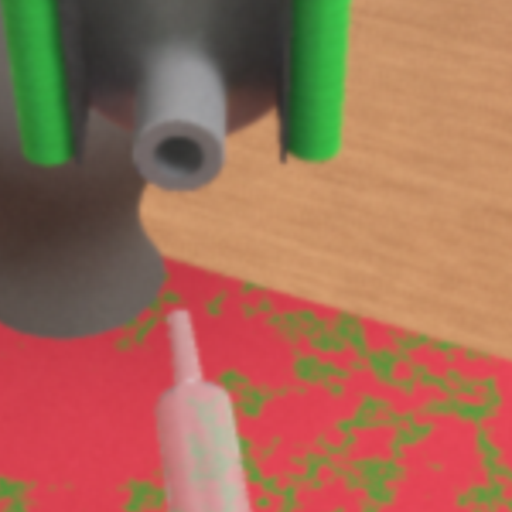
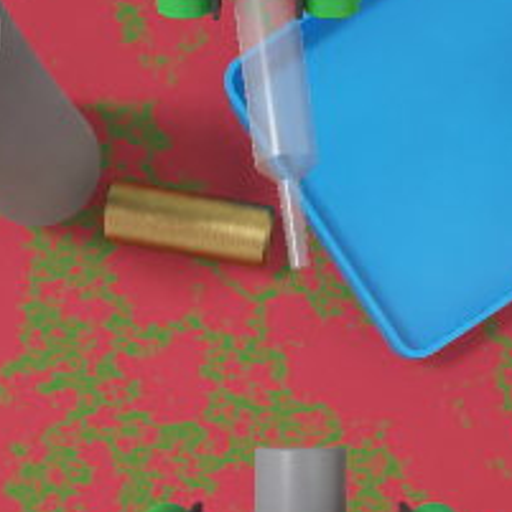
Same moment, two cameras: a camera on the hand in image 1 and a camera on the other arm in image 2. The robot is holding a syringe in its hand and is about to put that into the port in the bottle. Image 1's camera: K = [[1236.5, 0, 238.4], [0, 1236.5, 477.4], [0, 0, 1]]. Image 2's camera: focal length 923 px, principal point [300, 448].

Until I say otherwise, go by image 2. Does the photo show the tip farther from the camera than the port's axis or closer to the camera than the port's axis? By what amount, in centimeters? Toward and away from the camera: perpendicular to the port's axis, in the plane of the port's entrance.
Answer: Farther, 0.6 cm
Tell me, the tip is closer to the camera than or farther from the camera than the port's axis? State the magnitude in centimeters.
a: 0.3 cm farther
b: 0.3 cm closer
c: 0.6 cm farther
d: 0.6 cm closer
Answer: c
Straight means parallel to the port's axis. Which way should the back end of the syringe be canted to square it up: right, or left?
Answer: It should be canted right.
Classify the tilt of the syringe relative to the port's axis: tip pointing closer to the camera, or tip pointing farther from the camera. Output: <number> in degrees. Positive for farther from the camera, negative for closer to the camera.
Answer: 0
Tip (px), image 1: [178, 317]
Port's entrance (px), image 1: [178, 156]
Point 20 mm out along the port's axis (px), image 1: [177, 245]
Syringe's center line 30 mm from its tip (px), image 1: [205, 485]
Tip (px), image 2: [300, 268]
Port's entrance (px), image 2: [300, 447]
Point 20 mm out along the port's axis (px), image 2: [300, 316]
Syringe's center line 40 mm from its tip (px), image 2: [267, 17]
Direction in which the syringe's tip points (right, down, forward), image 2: [0.13, 0.99, 0.01]
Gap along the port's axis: 2.8 cm
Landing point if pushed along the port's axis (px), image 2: [300, 446]
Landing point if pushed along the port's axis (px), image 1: [180, 187]
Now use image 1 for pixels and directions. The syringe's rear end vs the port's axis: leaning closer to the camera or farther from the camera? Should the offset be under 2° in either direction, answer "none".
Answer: none
